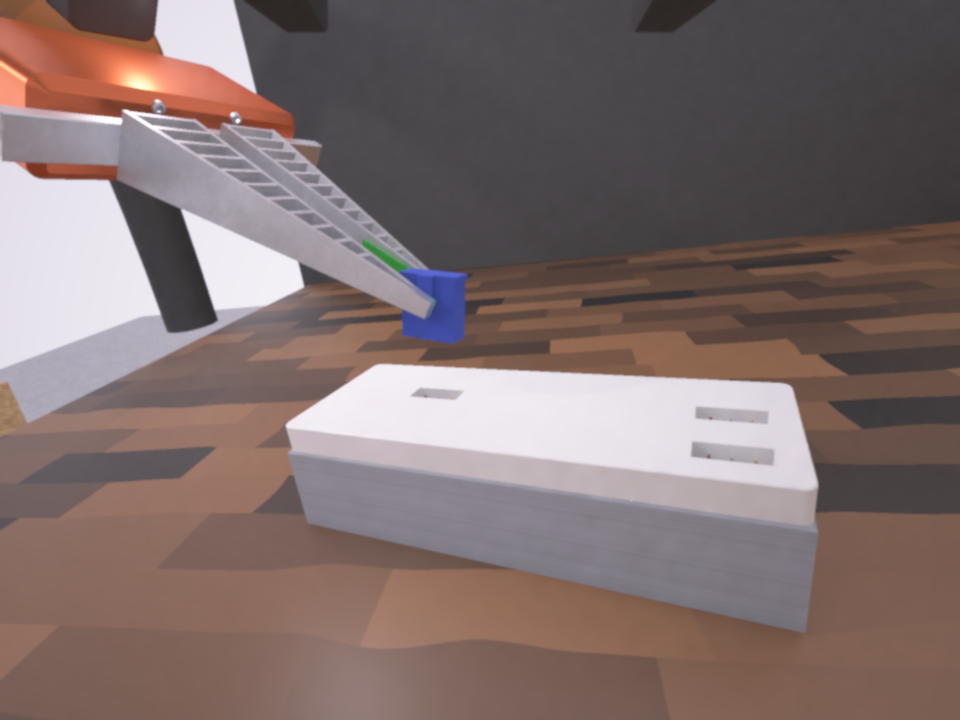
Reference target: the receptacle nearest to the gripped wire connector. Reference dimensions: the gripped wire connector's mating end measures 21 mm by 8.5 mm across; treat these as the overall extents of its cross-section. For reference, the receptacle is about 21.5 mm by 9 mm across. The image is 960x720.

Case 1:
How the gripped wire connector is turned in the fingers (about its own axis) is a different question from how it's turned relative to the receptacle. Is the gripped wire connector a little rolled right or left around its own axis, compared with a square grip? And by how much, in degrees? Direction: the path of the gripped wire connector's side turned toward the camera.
0°

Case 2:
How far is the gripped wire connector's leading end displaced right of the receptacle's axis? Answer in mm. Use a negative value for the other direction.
+2.2

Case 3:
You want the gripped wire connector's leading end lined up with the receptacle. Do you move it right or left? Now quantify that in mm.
left, 2.2 mm

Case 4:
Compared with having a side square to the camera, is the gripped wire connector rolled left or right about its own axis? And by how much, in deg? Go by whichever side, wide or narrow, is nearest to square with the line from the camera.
left, 30°

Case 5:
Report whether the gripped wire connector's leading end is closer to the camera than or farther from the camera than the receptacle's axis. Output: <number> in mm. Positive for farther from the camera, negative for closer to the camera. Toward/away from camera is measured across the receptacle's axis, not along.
-14.4

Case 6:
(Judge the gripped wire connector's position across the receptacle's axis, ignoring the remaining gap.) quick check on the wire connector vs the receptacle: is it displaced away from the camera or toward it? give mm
toward the camera, 14.4 mm

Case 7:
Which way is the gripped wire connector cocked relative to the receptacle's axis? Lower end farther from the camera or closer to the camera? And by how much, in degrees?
0°

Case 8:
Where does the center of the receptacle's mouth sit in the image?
[436, 393]

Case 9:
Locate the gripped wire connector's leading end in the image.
[433, 336]

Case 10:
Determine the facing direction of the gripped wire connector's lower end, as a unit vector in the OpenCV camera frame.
[-0.03, 0.95, 0.33]

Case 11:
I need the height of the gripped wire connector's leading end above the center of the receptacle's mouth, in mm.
28.5 mm

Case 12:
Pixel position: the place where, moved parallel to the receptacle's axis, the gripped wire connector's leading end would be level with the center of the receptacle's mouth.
[444, 407]

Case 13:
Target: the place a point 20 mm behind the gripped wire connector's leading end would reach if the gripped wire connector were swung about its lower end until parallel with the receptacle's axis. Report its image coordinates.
[424, 283]
